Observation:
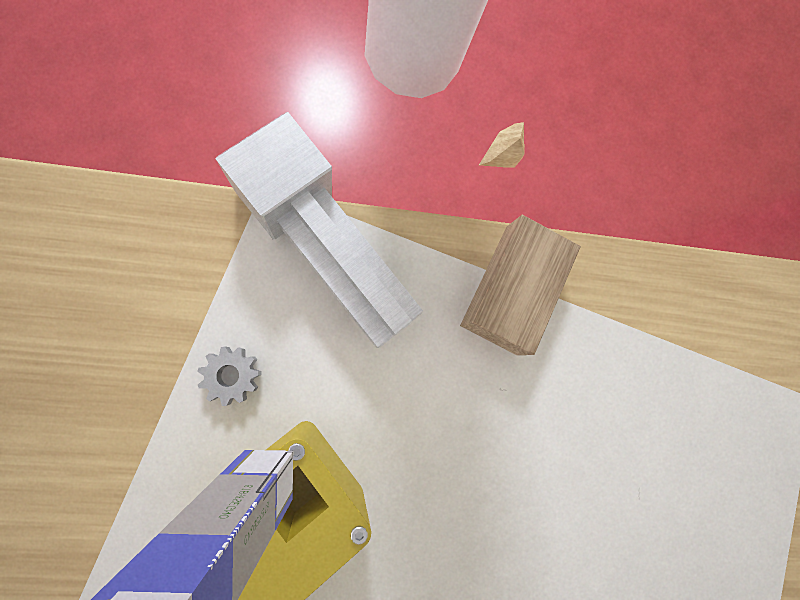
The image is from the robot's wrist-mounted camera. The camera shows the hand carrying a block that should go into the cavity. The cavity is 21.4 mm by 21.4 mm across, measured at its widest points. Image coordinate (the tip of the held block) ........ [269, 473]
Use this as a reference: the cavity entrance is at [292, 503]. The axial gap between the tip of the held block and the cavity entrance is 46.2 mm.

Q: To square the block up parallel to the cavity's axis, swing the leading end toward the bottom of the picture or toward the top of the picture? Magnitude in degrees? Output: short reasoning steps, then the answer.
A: Leading end at [269, 473]
50 mm back along its center line: [193, 573]
If it were straight, that would be at [232, 534]
The difference has a component of 39.5 px toward the bottom of the picture
At about 5.34 px/mm, that's 39.5 / 5.34 = 7.4 mm
Its rear end leans asin(7.4 / 50) = 9° that way, so its leading end points toward the top of the picture
Answer: down, 9°

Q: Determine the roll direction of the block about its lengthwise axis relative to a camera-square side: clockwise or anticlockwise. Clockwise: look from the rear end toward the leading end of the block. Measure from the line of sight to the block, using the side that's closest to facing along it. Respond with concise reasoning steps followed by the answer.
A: Across its leading end, its midline runs from [248, 473] to [290, 474]
Square to the camera, that would run from [252, 460] to [286, 486]
So it's rolled about 36° anticlockwise
Answer: anticlockwise

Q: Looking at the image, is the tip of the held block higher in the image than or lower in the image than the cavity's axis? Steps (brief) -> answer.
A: Leading end at [269, 473], cavity at [292, 503]
Gap along the axis ≈ 46.2 mm
Pushed straight in, it lands at [286, 446]
Its miss has a component of 58.0 px toward the top of the picture
Scale that way ≈ 2.54 px/mm
Offset = 58.0 / 2.54 = 22.8 mm
Answer: higher
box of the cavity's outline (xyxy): [254, 465, 329, 543]
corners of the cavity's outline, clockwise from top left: [254, 500], [298, 465], [329, 506], [286, 543]
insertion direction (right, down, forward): [-0.14, 0.14, 0.98]
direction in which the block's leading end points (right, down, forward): [0.01, 0.00, 1.00]
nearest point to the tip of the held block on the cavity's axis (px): [277, 551]
